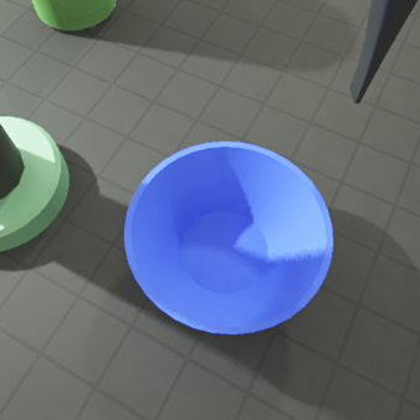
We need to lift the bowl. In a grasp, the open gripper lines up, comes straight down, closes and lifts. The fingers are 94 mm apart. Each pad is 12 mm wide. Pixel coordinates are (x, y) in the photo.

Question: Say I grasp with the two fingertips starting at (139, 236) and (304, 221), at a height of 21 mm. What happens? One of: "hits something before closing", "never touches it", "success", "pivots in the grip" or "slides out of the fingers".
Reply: hits something before closing
